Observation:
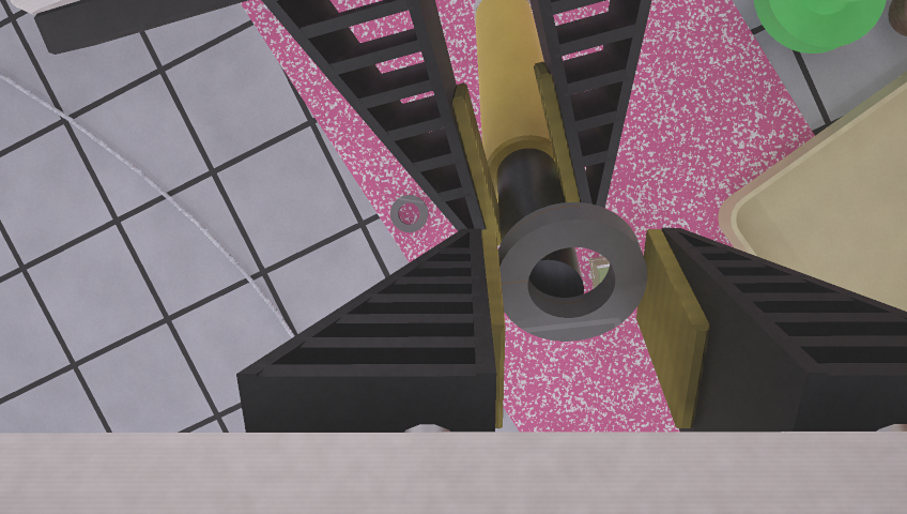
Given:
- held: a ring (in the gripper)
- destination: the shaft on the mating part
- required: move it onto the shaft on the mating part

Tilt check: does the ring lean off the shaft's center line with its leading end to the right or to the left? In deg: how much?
0 degrees
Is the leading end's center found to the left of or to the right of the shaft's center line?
right
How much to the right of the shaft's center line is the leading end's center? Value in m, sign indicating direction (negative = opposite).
0.0037
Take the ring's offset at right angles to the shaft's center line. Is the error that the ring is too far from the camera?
No
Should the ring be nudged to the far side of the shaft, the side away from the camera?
Yes
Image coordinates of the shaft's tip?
(544, 292)
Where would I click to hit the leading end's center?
(567, 263)
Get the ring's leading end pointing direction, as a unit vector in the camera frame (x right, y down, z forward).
[0.00, -0.56, 0.83]
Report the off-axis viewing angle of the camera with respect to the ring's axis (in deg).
35 degrees
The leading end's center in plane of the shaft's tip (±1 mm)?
yes
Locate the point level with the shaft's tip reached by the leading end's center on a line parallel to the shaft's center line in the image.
(567, 261)
